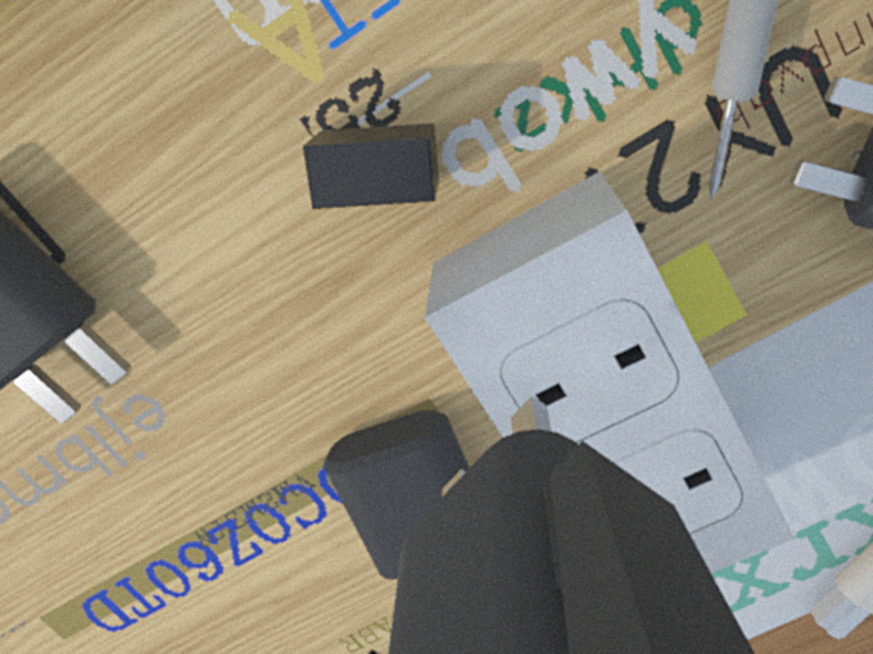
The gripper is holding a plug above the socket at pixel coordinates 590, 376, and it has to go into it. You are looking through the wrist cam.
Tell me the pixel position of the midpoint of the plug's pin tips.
(493,447)
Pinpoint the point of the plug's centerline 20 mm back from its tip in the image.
(496,514)
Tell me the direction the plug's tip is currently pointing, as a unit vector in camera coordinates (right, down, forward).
[0.00, -0.39, 0.92]
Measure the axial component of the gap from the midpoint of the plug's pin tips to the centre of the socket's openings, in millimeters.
37.3
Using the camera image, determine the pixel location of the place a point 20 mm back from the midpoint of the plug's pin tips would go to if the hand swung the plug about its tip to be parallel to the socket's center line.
(496,513)
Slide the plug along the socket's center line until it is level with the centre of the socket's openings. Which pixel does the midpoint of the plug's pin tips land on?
(490,360)
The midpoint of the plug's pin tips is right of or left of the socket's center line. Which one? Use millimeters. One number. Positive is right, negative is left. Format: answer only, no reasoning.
-23.8
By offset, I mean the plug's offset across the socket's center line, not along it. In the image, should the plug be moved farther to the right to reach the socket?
Yes
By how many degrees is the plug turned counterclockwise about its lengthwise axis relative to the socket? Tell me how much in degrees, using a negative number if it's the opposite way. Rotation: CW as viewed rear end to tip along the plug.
22
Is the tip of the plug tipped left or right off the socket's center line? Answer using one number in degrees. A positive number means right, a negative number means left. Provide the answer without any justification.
0
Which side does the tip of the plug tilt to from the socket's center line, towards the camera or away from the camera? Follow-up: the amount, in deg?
1° towards
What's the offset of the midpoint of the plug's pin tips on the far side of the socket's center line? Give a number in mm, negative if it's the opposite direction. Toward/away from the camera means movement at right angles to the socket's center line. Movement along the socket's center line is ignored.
-8.9
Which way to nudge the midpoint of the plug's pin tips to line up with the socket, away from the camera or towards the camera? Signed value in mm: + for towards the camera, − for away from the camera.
-8.9
